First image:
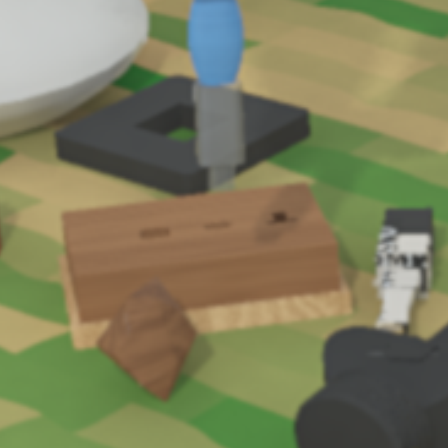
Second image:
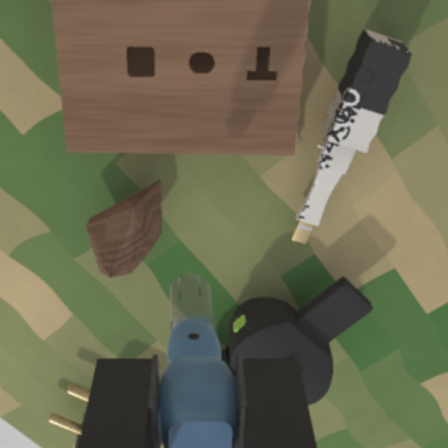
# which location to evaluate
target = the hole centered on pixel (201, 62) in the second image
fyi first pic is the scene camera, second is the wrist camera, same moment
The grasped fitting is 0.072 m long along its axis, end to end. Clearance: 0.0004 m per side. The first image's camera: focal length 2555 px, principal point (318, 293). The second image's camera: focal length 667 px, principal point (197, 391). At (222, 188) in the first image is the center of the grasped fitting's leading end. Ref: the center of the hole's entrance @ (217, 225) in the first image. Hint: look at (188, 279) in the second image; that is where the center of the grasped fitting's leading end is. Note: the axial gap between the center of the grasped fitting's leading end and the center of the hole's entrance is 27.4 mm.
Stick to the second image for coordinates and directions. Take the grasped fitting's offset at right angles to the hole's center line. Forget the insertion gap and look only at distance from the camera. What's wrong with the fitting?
Too far from the camera.

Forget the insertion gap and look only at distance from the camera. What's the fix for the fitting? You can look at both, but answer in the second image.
Move it toward the camera.

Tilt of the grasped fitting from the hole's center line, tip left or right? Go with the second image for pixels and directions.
left

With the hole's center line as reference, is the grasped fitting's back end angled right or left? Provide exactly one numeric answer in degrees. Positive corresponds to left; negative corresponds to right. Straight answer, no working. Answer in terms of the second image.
-3
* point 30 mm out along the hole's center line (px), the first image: (207, 116)
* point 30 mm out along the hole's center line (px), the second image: (201, 86)
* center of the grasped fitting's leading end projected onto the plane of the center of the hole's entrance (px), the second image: (190, 241)
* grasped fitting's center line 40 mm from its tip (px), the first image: (215, 27)

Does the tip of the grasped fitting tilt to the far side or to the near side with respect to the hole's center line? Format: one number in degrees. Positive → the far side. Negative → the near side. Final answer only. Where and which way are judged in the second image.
0
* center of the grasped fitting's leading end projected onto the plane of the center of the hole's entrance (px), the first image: (232, 294)
